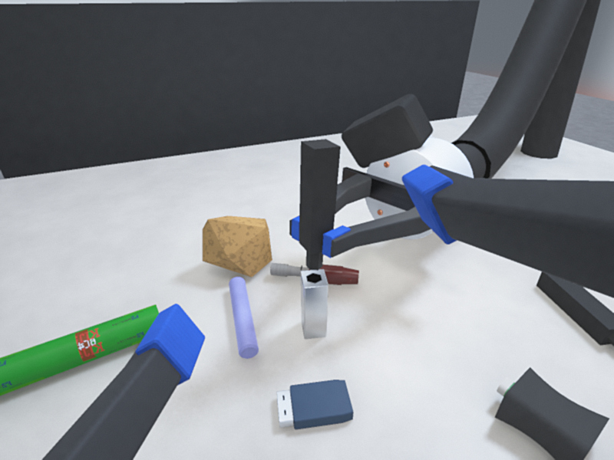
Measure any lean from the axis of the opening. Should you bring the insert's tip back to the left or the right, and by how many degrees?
The right, 2°
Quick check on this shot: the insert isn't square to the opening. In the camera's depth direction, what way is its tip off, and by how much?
Toward the camera, 3°
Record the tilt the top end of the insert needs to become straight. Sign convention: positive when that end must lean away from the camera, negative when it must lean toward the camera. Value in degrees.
-3°
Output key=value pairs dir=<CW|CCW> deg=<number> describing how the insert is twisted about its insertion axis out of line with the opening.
dir=CCW deg=18
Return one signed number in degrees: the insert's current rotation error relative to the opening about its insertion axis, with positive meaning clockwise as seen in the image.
-18
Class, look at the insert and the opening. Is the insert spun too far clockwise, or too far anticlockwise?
anticlockwise
